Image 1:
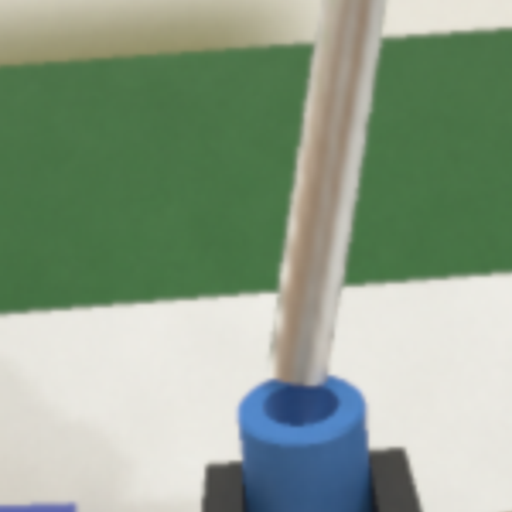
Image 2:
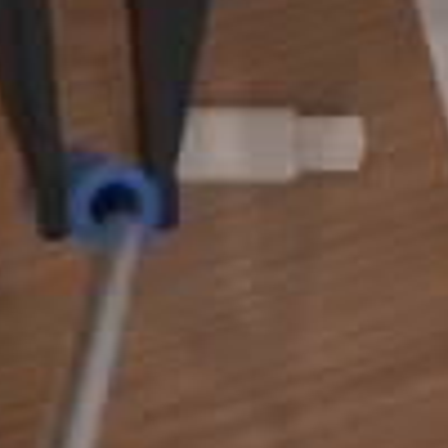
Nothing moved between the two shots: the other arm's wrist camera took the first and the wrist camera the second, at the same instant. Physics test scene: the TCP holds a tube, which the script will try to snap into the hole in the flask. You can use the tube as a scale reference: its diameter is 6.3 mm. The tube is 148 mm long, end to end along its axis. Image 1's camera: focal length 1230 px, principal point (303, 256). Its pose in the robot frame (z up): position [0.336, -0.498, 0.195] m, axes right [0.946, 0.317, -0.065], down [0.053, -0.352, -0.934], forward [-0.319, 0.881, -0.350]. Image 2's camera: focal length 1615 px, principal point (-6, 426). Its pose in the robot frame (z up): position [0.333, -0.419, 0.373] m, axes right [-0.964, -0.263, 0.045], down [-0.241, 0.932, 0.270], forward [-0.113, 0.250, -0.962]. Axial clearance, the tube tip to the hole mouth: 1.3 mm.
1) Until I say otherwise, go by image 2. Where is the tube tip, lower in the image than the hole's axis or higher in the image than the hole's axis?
lower

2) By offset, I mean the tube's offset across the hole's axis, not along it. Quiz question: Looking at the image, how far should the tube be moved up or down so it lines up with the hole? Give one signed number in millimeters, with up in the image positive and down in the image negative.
+3.5 mm

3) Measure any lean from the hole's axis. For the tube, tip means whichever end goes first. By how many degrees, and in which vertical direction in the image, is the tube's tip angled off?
17° up

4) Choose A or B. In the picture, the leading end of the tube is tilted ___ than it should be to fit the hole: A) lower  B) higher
B

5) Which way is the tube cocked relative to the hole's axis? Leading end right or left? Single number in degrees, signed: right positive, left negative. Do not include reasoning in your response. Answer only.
11

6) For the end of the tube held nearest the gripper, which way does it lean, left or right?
left
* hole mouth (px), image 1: (301, 404)
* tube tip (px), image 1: (296, 375)
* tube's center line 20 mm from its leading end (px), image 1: (326, 183)
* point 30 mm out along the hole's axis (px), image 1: (277, 122)
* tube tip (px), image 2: (120, 232)
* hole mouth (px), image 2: (115, 208)
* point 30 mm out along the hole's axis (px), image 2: (143, 218)
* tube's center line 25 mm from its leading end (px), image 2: (103, 297)
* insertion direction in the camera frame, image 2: [-0.04, -0.17, 0.98]
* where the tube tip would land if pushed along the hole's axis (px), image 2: (119, 232)
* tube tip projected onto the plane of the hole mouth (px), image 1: (297, 386)

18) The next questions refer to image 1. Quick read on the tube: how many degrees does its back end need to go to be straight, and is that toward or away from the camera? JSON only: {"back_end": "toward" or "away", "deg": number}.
{"back_end": "toward", "deg": 16}

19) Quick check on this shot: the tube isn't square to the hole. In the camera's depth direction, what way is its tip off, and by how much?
Toward the camera, 16°
